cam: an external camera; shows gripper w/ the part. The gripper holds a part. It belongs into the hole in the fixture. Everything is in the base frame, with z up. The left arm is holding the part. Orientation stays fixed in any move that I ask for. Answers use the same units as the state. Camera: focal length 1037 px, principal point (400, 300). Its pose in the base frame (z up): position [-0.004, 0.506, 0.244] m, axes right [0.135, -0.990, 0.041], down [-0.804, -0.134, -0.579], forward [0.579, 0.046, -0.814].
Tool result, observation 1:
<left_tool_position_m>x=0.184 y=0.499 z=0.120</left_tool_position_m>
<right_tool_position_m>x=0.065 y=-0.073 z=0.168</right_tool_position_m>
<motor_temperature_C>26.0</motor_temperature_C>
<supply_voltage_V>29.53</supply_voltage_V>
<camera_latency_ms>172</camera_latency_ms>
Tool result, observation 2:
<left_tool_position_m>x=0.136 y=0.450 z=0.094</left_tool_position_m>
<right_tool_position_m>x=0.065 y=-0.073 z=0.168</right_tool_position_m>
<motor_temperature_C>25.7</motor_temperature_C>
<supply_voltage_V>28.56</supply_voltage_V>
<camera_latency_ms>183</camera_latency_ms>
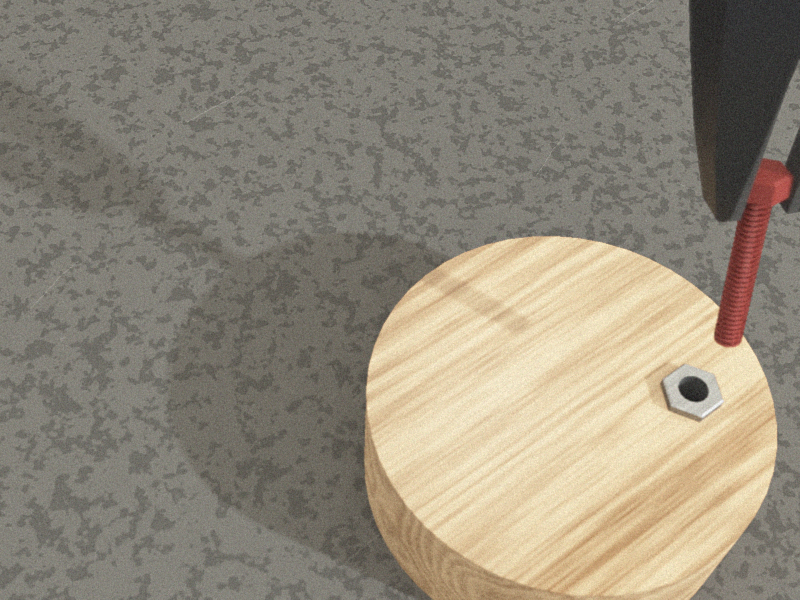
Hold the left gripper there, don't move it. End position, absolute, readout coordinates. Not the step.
x=0.136 y=0.450 z=0.094

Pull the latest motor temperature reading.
25.7 C

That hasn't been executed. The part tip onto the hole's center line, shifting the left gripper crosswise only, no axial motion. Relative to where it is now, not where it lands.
x=0.002 y=0.001 z=0.000

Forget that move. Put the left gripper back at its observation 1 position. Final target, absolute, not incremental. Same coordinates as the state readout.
x=0.184 y=0.499 z=0.120
